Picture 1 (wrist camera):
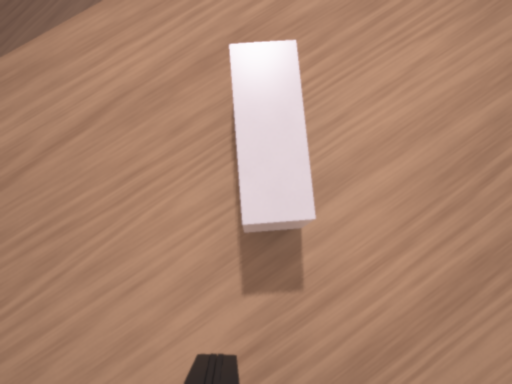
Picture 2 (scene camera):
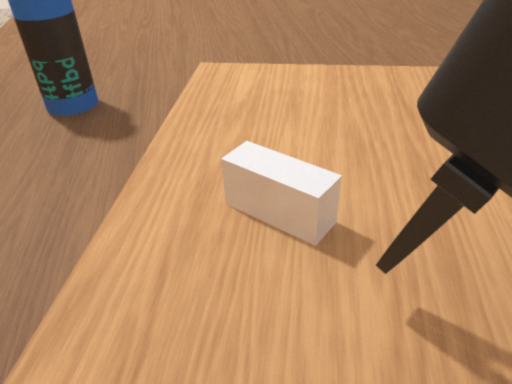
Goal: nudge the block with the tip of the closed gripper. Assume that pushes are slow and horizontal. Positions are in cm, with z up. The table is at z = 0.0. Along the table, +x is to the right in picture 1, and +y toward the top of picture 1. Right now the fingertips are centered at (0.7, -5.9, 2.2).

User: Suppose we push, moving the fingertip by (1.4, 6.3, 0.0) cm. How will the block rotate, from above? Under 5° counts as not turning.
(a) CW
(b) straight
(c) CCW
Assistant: b
